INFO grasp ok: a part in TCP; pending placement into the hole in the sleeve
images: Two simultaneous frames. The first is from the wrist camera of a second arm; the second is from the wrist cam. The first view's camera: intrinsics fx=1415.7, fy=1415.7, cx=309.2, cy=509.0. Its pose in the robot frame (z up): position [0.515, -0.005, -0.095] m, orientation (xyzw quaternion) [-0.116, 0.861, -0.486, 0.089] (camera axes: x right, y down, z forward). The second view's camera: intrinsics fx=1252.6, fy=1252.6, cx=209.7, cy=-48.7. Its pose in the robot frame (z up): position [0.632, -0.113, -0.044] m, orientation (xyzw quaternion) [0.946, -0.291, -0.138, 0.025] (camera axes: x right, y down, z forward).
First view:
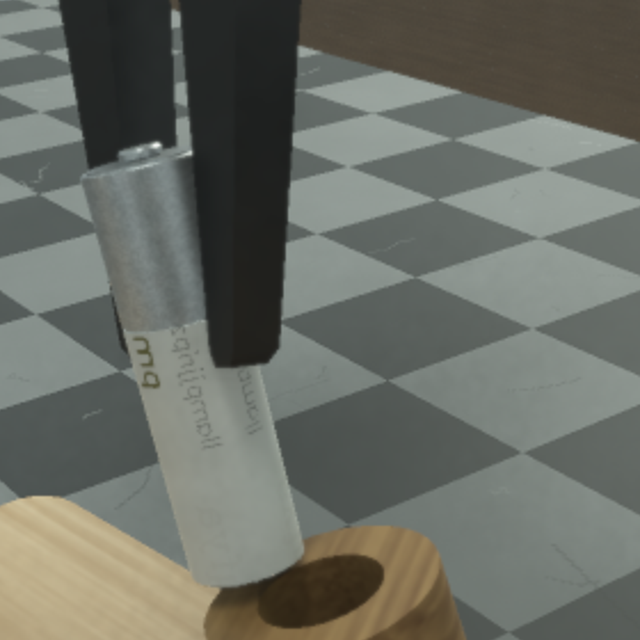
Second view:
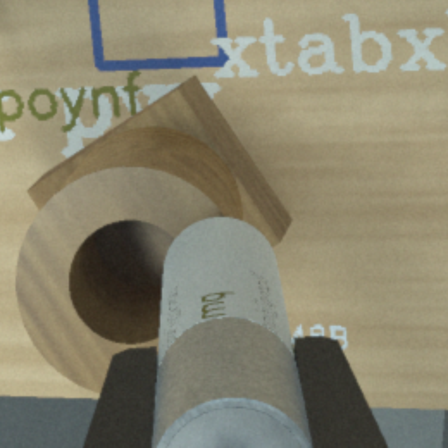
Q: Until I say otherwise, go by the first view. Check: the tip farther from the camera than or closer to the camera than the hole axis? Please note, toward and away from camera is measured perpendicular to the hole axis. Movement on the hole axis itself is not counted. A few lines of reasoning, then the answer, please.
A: The first view: tip at (248, 564), hole at (320, 590)
The second view: tip at (220, 271), hole at (130, 282)
Let g be the gap along the axis, d the offset away from the first view's camera, and s the offset to the right in the first view
s ≈ -7.0 mm
In the first view it looks 6.0 mm out along the axis: 0.88 g + 0.47 d + 0.01 s = 6.0
In the second view it looks 10.2 mm across the axis (right is positive): 0.99 d - 0.15 s = 10.2
Solving: g = 2.0 mm, d = 9.2 mm
Final answer: Farther
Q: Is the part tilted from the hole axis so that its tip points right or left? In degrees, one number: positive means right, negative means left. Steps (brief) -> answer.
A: Tip at (248, 564)
50 mm back along its center line: (141, 158)
If it were straight, that would be at (100, 176)
The difference has a component of 44.2 px right
At about 9.09 px/mm, that's 44.2 / 9.09 = 4.9 mm
Its tail end leans asin(4.9 / 50) = 6° that way, so its tip points left
Final answer: -6
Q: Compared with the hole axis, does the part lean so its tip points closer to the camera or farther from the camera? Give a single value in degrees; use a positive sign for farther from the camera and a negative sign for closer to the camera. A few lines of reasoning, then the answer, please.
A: If it were straight, the part would be seen about 64° from end-on
It's seen about 69° from end-on
Its tail end leans 69 - 64 = 5° farther from the camera, so its tip points closer to the camera
Final answer: -5
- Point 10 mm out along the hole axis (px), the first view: (294, 517)
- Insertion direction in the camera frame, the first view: [0.30, 0.86, 0.42]
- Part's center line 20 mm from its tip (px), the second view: (224, 336)
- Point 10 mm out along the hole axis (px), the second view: (123, 301)
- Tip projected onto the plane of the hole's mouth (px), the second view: (220, 267)
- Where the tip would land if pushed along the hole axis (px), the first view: (253, 577)
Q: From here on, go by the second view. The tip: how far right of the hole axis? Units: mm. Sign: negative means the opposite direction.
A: 11.5
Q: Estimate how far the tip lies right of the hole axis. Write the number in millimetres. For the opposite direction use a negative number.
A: 11.5
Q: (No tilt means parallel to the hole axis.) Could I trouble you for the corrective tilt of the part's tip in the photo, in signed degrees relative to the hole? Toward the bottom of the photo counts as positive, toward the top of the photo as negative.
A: +7°
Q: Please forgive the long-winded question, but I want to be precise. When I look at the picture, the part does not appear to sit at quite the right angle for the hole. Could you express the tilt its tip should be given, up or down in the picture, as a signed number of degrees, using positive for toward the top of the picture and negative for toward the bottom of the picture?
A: -7°
